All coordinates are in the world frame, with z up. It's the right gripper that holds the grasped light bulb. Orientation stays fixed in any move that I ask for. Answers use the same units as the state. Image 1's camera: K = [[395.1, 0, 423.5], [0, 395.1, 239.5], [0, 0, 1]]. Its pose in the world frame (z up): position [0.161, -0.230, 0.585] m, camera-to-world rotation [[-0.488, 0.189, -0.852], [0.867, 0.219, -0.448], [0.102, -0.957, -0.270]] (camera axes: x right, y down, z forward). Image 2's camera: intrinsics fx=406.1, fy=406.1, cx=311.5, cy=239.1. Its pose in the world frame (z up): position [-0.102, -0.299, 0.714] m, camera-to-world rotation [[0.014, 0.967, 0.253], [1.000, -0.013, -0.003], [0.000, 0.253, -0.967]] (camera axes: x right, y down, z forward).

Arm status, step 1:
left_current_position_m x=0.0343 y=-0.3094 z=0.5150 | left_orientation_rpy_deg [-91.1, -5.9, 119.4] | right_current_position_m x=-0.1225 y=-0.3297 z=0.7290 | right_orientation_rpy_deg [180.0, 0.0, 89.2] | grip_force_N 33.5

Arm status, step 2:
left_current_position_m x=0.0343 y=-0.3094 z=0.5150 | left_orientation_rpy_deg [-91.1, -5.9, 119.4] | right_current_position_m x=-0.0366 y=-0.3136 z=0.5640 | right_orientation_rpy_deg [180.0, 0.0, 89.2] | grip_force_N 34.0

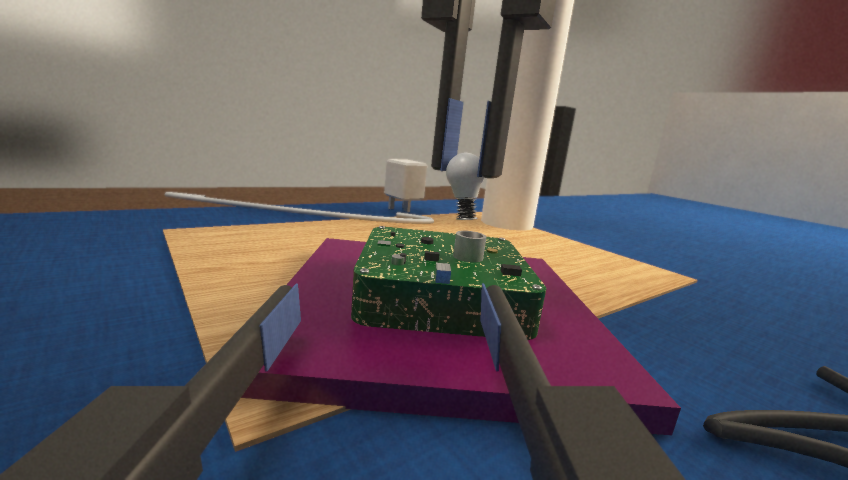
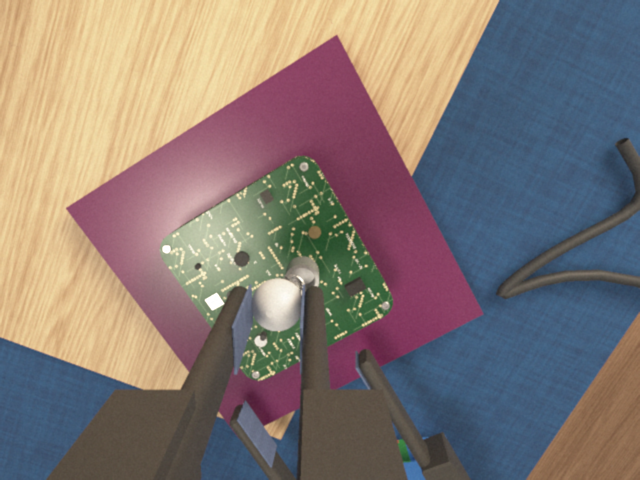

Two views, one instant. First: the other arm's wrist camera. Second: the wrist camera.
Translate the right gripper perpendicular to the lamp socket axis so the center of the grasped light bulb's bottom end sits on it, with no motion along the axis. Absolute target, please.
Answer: x=-0.0365 y=-0.3098 z=0.5640
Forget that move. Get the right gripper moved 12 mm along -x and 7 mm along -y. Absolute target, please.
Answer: x=-0.0486 y=-0.3206 z=0.5640
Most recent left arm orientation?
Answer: [-91.1, -5.9, 119.4]
